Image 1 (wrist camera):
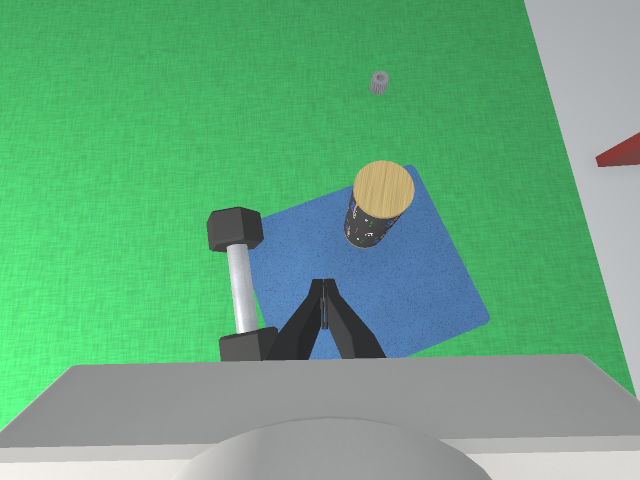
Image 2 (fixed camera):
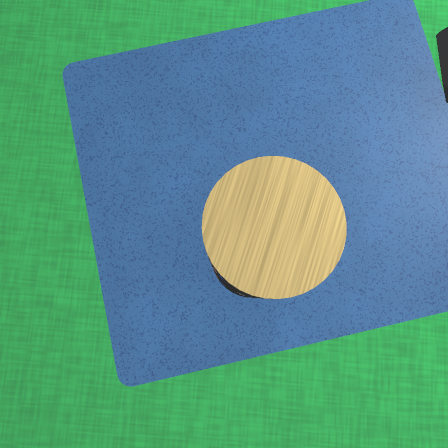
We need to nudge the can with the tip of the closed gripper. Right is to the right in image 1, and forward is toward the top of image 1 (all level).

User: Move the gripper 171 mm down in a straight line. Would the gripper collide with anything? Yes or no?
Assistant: No
